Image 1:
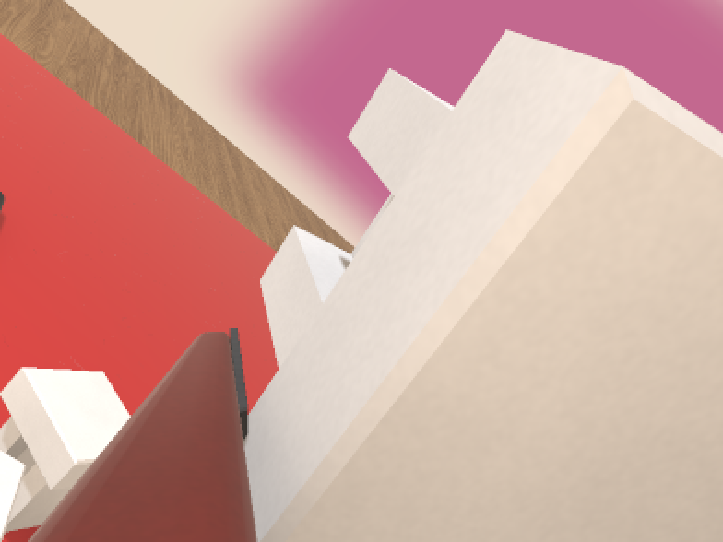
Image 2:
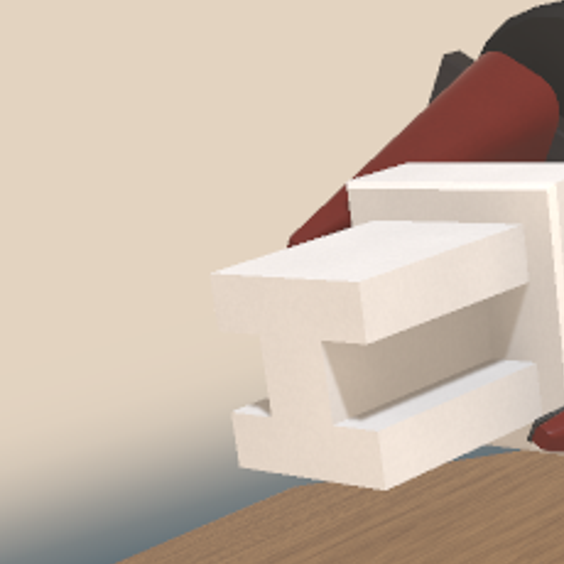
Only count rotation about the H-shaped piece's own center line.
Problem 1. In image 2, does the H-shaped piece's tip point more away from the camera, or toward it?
toward
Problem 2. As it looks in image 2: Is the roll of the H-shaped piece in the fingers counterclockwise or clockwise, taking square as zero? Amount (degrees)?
30° counterclockwise
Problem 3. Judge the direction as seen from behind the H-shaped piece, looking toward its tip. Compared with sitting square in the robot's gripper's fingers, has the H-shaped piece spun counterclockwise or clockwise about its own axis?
clockwise
